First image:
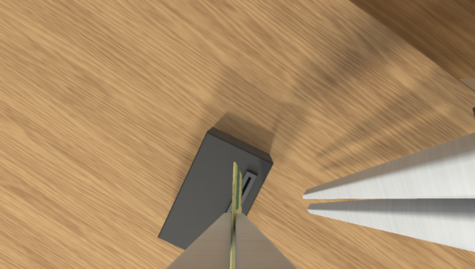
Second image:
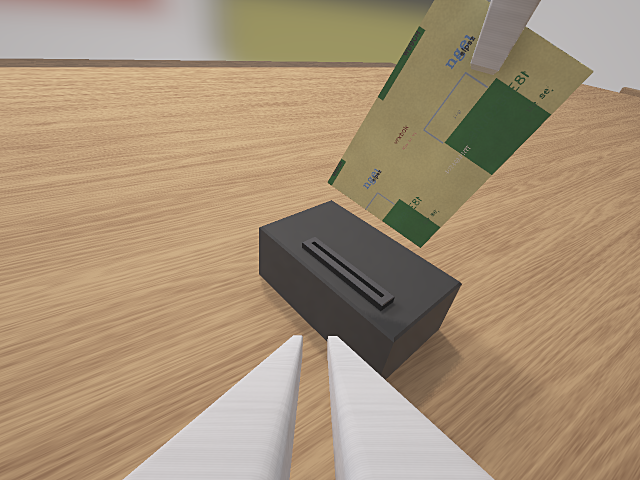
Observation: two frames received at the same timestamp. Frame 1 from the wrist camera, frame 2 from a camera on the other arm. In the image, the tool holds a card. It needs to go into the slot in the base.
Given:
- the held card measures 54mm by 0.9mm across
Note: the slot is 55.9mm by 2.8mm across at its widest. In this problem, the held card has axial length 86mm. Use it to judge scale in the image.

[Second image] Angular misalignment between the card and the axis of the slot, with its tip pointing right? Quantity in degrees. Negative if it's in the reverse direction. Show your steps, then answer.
Tip at (373, 214)
50 mm back along its center line: (443, 123)
If it were straight, that would be at (400, 105)
The difference has a component of 46.6 px right
At about 2.66 px/mm, that's 46.6 / 2.66 = 17.5 mm
Its back end leans asin(17.5 / 50) = 20° that way, so its tip points left
So: -20
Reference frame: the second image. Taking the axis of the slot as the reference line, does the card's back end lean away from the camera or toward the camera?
Toward
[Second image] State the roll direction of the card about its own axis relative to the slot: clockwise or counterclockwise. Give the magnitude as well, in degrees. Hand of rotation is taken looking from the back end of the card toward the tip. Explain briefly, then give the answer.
Across its tip, its midline runs from (329, 184) to (418, 246)
Matched to the slot, that would run from (341, 179) to (410, 255)
So it's rolled about 25° counterclockwise
So: Counterclockwise, 25°
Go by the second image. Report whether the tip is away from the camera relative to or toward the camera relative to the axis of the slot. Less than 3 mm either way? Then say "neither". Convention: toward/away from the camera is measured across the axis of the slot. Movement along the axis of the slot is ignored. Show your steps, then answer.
The second image: tip at (373, 214), slot at (345, 267)
The first image: tip at (240, 212), slot at (236, 204)
Let g be the gap along the axis, d the offset away from the second image's camera, and s the offset to the right in the second image
s ≈ 8.5 mm
In the second image it looks 27.0 mm out along the axis: 0.76 g + 0.65 d - 0.02 s = 27.0
In the first image it looks 3.7 mm across the axis (right is positive): -0.97 d - 0.25 s = 3.7
Solving: g = 40.9 mm, d = -6.0 mm
So: Toward
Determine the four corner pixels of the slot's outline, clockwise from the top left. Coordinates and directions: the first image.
(248, 176), (251, 177), (225, 230), (222, 229)
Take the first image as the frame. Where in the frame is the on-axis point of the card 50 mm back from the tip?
(237, 217)
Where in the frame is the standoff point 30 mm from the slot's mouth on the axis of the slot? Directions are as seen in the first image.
(235, 218)
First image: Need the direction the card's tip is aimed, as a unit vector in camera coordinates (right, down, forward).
[0.06, 0.23, 0.97]
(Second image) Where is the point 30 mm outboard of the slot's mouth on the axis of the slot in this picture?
(354, 223)
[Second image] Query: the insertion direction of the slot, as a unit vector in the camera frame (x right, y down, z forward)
[-0.11, 0.79, 0.60]
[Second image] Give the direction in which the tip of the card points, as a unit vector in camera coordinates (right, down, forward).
[-0.43, 0.65, 0.62]
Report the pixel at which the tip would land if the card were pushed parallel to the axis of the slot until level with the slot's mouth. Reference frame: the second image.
(358, 277)
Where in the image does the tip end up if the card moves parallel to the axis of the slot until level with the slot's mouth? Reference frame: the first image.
(241, 194)
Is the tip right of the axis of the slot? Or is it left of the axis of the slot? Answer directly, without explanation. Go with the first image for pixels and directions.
Right
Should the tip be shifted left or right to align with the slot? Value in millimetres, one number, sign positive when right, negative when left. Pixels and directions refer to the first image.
-3.9
